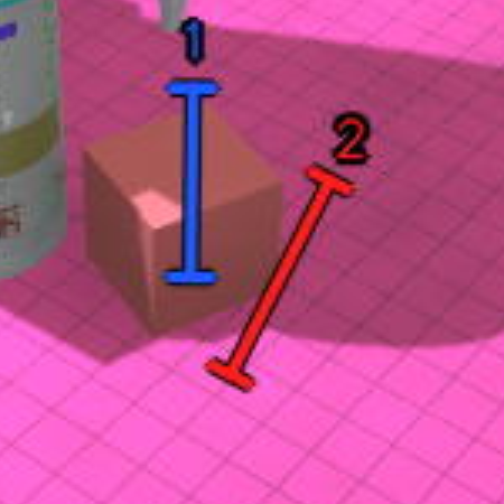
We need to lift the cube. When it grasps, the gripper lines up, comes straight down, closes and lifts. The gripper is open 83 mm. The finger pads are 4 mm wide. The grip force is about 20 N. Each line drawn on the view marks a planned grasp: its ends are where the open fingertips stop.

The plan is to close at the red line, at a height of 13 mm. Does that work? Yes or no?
No
